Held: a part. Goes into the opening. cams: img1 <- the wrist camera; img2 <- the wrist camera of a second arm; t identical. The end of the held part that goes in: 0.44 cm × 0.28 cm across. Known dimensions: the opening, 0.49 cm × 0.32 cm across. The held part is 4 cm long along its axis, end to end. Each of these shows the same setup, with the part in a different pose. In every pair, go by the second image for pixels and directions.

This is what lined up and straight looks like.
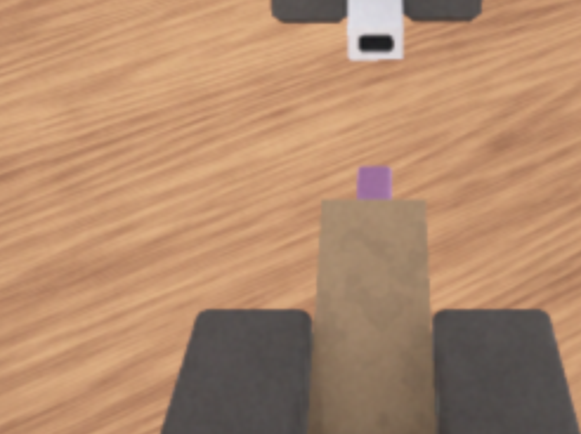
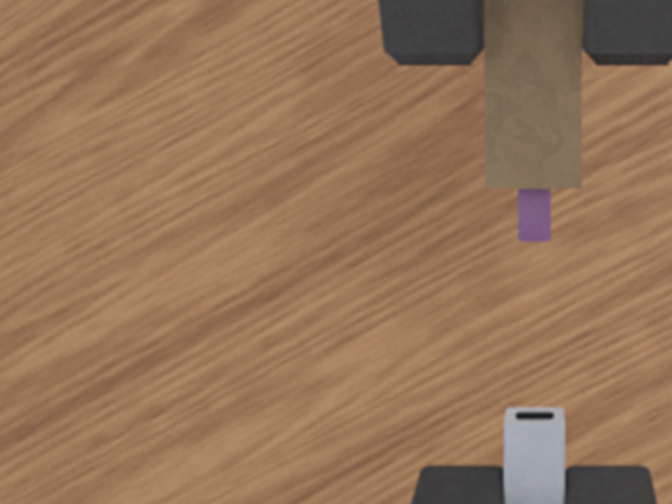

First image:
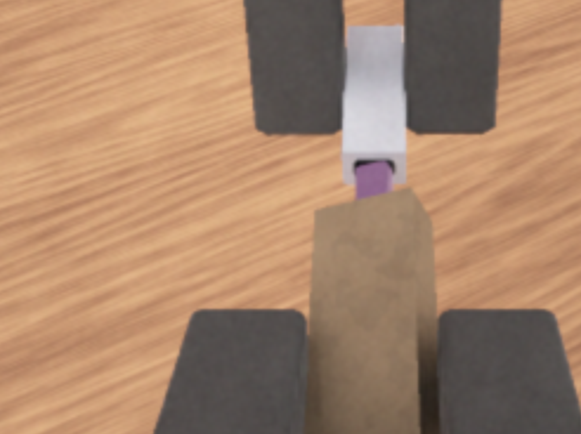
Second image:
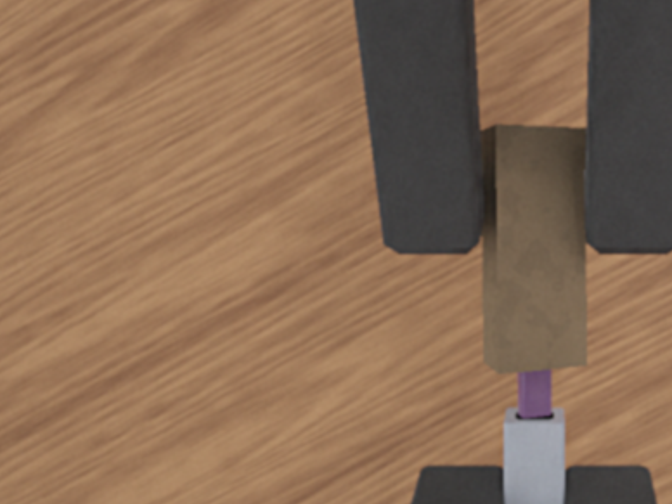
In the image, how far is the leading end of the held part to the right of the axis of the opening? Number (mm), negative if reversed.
0.0

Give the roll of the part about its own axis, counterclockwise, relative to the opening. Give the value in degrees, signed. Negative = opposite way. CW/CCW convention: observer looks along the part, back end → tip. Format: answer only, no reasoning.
+21

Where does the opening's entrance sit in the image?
[534, 415]

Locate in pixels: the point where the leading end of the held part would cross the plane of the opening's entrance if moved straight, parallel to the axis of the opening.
[534, 415]

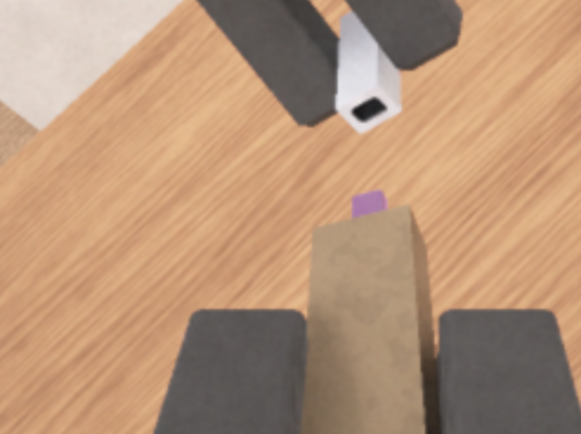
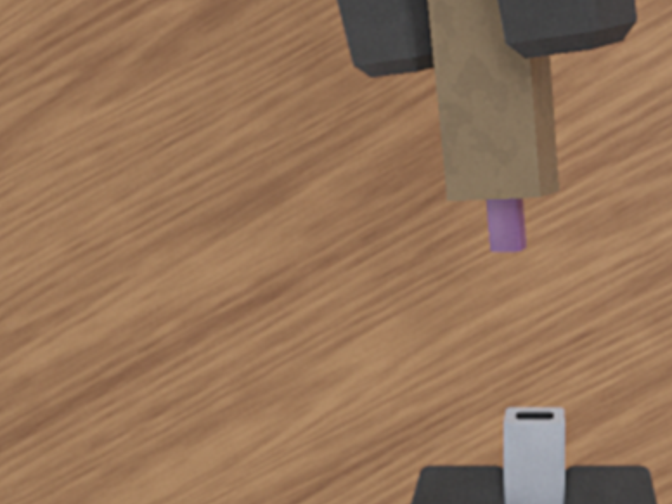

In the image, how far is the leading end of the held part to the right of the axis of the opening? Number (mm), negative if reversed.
-3.4

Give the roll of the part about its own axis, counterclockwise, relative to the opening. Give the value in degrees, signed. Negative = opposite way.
-19

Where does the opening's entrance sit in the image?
[534, 415]

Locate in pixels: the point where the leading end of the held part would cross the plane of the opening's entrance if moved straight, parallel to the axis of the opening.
[509, 425]
